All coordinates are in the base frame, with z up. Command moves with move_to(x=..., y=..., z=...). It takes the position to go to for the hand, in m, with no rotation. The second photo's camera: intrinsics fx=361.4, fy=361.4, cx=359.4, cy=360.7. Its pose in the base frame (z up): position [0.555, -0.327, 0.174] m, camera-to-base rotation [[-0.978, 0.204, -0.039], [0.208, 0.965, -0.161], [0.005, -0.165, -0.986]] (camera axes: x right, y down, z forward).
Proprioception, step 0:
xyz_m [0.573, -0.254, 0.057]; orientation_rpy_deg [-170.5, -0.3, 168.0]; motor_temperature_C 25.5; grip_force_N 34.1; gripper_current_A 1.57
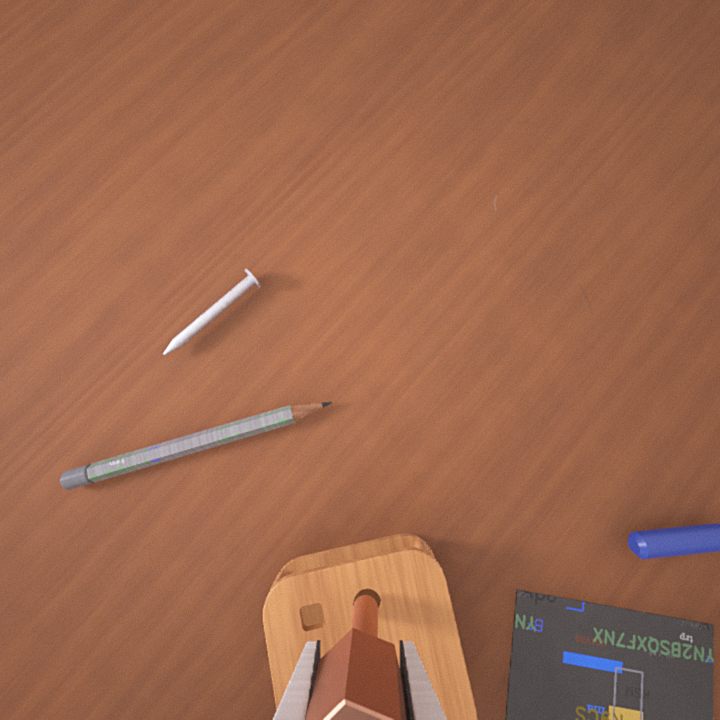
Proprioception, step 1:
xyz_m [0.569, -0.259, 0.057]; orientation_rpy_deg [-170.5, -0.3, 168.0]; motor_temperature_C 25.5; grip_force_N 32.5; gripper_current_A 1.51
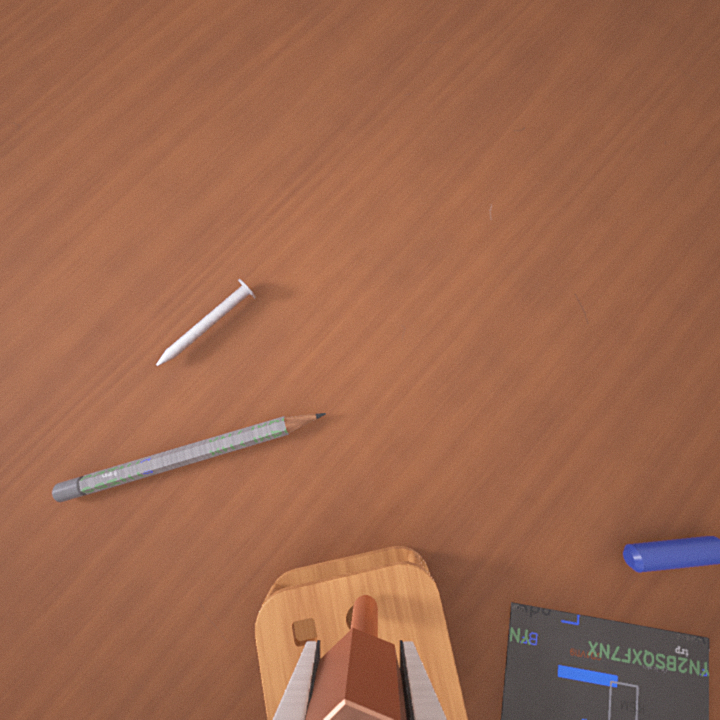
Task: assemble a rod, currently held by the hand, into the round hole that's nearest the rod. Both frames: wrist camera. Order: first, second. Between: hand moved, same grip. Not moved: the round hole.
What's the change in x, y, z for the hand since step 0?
[-0.004, -0.005, 0.000]
